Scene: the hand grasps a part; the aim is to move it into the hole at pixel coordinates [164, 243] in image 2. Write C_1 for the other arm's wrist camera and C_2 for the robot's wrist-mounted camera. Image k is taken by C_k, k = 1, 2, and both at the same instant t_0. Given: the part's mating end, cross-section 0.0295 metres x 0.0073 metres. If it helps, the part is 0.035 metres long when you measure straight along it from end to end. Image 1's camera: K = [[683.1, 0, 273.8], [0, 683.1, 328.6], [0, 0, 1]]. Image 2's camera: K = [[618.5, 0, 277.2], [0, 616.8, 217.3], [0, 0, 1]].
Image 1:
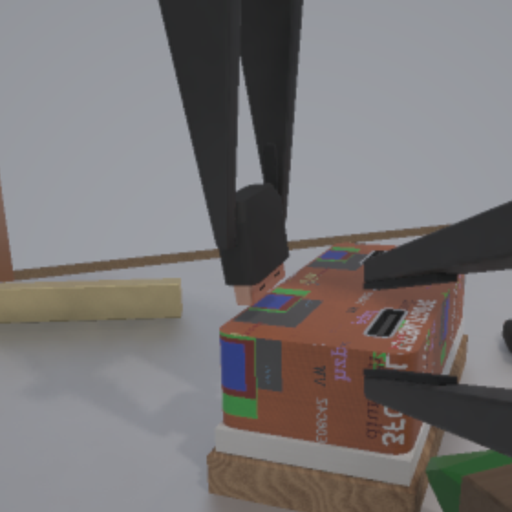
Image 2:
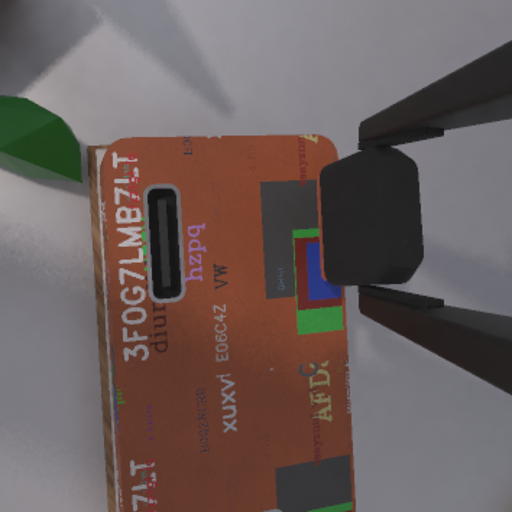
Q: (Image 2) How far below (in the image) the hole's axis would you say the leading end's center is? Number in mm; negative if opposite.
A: -4.2
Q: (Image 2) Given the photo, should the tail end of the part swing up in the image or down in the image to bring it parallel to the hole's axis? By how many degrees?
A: Down, 7.0 degrees
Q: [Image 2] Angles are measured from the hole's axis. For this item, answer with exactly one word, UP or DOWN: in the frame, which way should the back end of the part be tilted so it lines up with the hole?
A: DOWN
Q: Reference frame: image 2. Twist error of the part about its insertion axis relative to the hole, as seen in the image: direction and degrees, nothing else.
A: clockwise 3.2°
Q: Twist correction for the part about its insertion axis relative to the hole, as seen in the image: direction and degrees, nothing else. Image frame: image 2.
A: counterclockwise 3.2°
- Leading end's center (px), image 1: (262, 289)
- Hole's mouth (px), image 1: (386, 322)
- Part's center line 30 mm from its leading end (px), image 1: (248, 207)
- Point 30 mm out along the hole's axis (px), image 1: (390, 234)
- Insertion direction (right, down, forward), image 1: [0.01, 0.95, 0.33]
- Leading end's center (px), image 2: (329, 227)
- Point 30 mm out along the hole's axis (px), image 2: (182, 249)
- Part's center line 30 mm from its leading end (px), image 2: (390, 214)
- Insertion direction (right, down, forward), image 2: [-0.30, 0.00, 0.95]
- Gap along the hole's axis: 8.1 mm
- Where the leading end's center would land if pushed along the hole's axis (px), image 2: (319, 227)
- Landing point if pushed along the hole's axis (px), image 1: (262, 311)
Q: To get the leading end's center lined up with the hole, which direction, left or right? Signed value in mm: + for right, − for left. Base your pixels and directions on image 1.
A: 43.4
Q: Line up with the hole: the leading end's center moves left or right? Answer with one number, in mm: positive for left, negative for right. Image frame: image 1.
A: -43.4
